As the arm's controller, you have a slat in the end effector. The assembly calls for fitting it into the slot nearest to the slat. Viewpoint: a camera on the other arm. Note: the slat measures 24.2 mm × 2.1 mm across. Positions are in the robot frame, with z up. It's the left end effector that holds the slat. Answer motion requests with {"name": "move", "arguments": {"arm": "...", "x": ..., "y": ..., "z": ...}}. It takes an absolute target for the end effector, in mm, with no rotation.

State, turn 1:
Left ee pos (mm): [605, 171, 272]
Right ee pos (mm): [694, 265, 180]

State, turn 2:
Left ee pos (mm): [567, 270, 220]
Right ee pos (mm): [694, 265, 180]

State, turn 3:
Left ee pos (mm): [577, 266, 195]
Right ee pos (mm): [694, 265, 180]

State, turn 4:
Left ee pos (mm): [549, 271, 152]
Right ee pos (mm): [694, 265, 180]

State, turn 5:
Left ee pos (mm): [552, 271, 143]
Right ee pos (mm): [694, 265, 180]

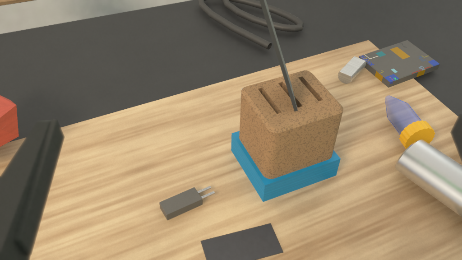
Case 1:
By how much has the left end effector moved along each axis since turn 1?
[-53, 100, -129]
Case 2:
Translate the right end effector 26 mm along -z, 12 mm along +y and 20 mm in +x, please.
{"name": "move", "arguments": {"arm": "right", "x": 714, "y": 277, "z": 154}}
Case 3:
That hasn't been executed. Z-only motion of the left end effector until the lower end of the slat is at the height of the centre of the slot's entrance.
{"name": "move", "arguments": {"arm": "left", "x": 552, "y": 271, "z": 142}}
